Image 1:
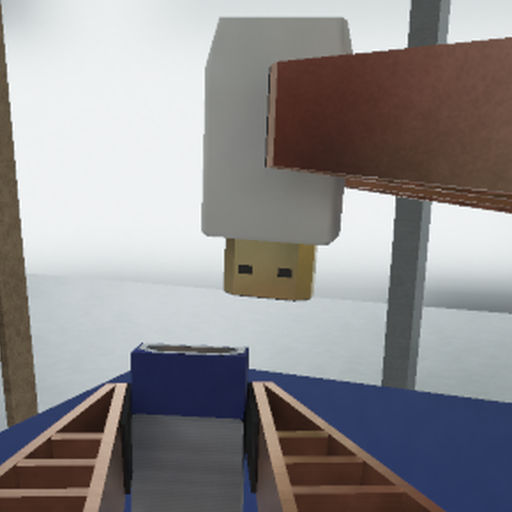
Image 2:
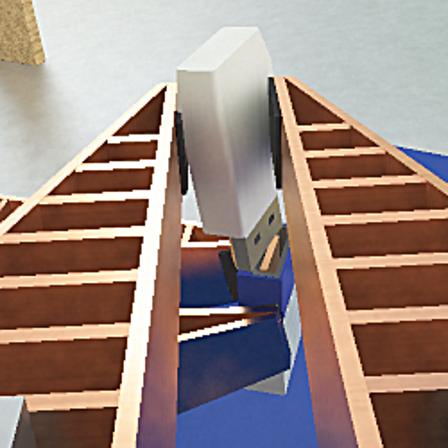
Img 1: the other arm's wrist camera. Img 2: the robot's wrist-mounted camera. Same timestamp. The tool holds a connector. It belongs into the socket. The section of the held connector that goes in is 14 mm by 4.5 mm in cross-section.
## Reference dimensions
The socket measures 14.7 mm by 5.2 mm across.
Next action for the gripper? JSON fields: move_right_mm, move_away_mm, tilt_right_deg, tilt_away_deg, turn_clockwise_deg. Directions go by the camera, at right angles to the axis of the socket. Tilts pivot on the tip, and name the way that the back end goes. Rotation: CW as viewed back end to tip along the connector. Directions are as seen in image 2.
{"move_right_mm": 2.4, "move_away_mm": 11.4, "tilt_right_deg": 7, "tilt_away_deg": -1, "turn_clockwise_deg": -11}
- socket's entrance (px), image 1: (191, 349)
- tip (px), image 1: (266, 295)
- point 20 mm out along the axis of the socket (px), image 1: (193, 220)
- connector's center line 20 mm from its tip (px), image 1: (274, 160)
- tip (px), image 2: (256, 247)
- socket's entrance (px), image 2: (269, 248)
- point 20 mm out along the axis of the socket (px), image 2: (266, 160)
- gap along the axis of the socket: 9 mm
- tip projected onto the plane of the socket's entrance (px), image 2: (258, 286)
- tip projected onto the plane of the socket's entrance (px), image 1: (264, 352)
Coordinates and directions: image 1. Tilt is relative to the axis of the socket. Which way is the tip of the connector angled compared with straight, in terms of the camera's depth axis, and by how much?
Away from the camera, 7°
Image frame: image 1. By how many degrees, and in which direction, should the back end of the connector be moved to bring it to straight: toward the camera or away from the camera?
7°, away from the camera
